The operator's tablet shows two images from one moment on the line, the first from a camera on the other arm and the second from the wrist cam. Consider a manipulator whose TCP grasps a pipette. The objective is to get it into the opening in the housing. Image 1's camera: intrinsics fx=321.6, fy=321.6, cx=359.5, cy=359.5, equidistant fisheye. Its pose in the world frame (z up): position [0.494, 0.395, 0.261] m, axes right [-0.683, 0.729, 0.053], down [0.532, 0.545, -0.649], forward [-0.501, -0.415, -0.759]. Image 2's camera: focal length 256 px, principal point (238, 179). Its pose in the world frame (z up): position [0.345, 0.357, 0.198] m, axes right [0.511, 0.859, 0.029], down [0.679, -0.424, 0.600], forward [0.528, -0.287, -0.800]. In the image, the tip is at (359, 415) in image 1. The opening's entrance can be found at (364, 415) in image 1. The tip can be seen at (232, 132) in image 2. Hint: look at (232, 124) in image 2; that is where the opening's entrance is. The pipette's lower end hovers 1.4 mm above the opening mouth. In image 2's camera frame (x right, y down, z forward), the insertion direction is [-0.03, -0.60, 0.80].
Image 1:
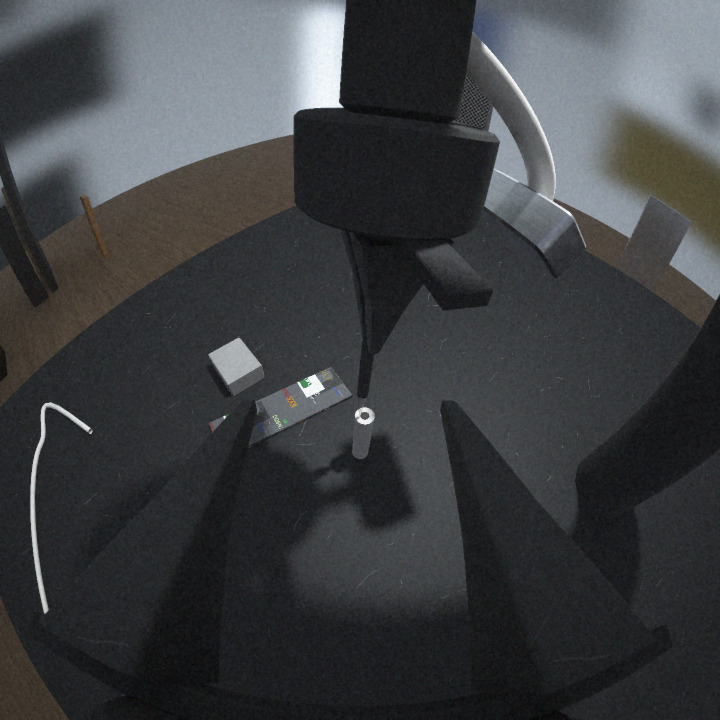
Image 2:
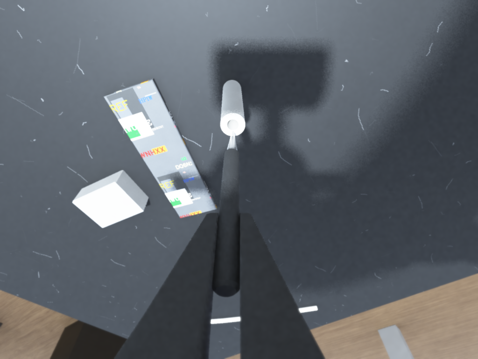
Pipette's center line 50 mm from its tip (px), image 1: (365, 369)
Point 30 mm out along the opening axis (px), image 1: (367, 391)
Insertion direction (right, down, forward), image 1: [-0.05, 0.65, 0.76]
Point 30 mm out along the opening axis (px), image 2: (233, 152)
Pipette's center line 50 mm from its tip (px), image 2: (230, 184)
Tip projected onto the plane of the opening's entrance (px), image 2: (232, 131)
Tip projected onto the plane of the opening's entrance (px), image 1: (359, 416)

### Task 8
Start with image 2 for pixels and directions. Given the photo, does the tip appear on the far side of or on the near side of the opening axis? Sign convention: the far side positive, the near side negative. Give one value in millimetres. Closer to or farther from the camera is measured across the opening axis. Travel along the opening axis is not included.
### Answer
4

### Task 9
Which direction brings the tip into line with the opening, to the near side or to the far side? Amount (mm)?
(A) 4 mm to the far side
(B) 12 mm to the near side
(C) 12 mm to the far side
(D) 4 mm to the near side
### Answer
D

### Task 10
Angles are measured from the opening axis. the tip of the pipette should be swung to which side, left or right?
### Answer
left

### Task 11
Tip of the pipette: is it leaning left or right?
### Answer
Right.

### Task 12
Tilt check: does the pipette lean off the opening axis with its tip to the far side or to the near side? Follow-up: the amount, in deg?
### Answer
Far side, 1°

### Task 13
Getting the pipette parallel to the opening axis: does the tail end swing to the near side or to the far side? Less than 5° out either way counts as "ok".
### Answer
ok

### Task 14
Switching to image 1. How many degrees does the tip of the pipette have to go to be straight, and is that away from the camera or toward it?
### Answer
2°, away from the camera

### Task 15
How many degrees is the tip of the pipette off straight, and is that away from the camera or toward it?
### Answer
2°, toward the camera
